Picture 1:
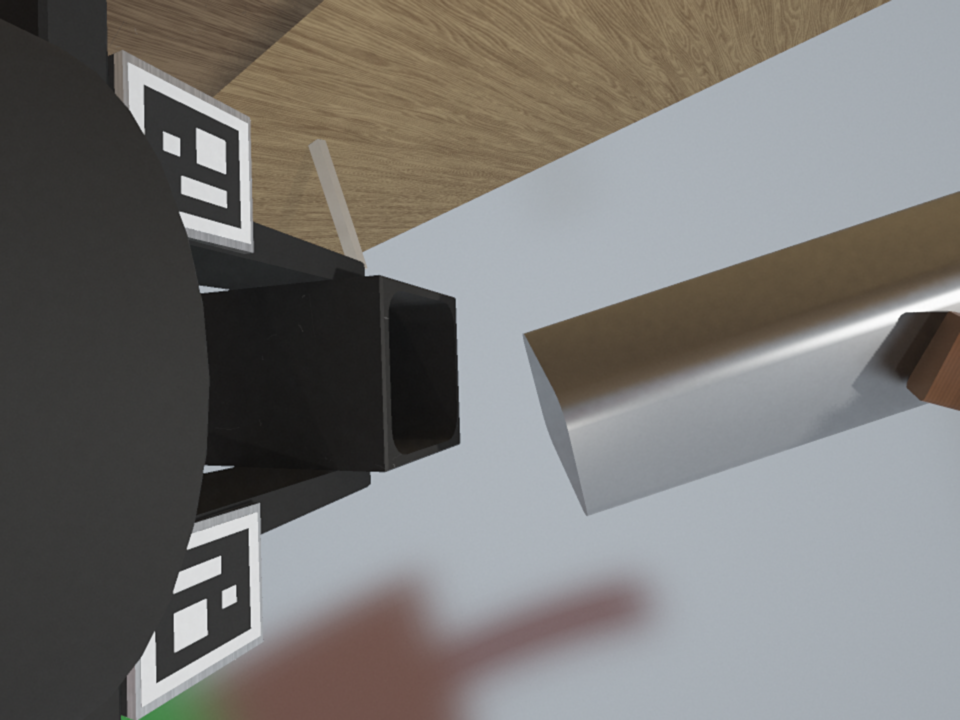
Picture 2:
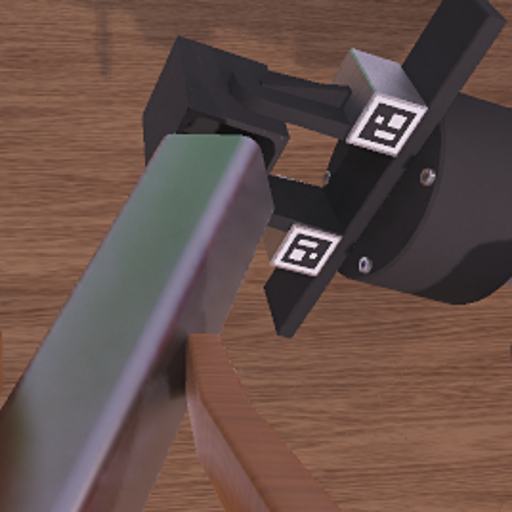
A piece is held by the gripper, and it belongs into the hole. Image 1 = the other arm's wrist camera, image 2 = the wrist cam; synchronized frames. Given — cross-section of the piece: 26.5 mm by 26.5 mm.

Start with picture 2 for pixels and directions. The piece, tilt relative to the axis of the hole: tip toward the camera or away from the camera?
Toward
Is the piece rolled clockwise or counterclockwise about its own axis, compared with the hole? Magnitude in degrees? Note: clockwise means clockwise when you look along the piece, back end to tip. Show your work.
Across its tip, its midline runs from (169, 174) to (267, 178)
Matched to the hole, that would run from (171, 150) to (263, 202)
So it's rolled about 36° counterclockwise
Answer: Counterclockwise, 36°
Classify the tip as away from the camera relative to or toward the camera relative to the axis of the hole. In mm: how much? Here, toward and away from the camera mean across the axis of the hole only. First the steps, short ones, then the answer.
Picture 2: tip at (217, 176), hole at (217, 166)
Picture 1: tip at (553, 421), hole at (427, 371)
Let g be the gap along the axis, d the offset away from picture 2's camera, and s the offset to the right in picture 2
s ≈ -0.4 mm
In picture 2 it looks 2.4 mm out along the axis: 0.57 g + 0.82 d = 2.4
In picture 1 it looks 21.8 mm out along the axis: 0.9 g - 0.23 d - 0.36 s = 21.8
Solving: g = 21.1 mm, d = -11.7 mm
Answer: Toward, 11.7 mm
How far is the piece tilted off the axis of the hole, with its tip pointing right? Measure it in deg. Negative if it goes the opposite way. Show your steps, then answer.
Tip at (217, 176)
50 mm back along its center line: (141, 323)
If it were straight, that would be at (242, 314)
The difference has a component of 101.9 px left
At about 4.75 px/mm, that's 101.9 / 4.75 = 21.5 mm
Its back end leans asin(21.5 / 50) = 25° that way, so its tip points right
Answer: 25
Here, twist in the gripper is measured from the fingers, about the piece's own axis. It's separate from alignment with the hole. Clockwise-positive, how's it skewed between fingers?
-19°
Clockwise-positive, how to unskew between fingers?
+19°
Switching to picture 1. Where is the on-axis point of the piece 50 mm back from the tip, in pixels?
(822, 333)
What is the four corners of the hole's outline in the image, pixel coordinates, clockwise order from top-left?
(387, 287), (453, 304), (457, 437), (392, 459)
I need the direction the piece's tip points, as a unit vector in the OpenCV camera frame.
[-0.95, 0.31, -0.01]
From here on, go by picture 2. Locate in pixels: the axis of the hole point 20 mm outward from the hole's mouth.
(224, 209)
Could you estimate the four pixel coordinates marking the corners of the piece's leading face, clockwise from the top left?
(157, 133), (258, 135), (276, 219), (181, 212)
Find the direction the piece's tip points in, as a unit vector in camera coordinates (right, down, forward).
[0.43, -0.65, 0.62]
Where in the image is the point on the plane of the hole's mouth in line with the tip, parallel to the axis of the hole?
(209, 132)
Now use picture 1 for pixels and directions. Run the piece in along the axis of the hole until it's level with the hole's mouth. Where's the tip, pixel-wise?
(443, 421)
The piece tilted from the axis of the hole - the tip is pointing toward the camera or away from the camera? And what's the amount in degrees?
Toward, 19°
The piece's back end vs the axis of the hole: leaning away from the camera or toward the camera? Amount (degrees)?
Away, 19°
